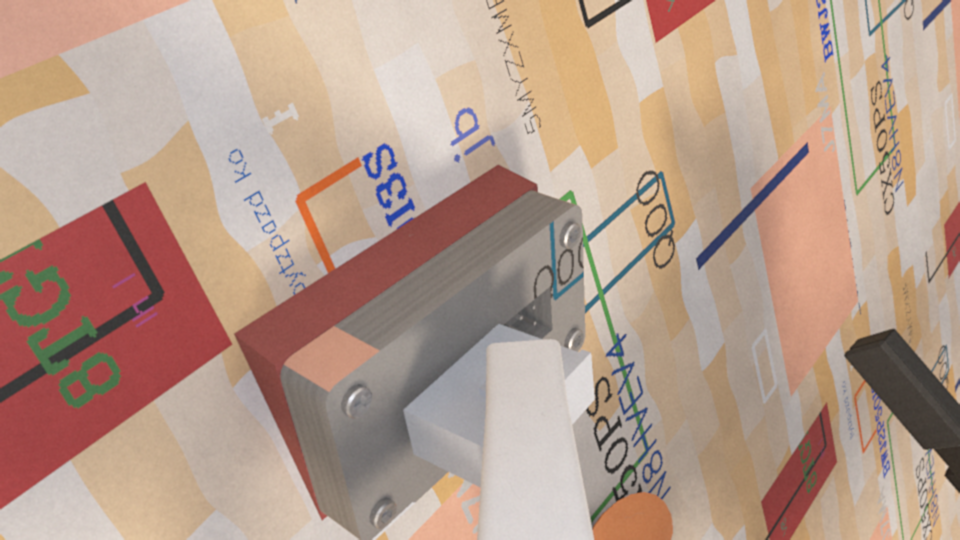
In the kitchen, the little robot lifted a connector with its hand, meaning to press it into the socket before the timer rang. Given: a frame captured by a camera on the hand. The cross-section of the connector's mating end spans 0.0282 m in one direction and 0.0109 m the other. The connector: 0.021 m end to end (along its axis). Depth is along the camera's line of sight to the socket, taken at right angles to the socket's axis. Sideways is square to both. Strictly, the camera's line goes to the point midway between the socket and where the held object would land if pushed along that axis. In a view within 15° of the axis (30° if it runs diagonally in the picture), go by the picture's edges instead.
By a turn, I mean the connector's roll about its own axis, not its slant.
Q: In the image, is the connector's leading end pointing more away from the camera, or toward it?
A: Away

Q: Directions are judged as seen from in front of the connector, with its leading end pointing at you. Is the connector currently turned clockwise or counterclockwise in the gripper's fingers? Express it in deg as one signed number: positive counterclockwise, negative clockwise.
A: 0.1

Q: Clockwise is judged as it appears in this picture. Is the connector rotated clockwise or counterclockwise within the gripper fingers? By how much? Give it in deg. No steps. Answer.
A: Clockwise, 0.1°
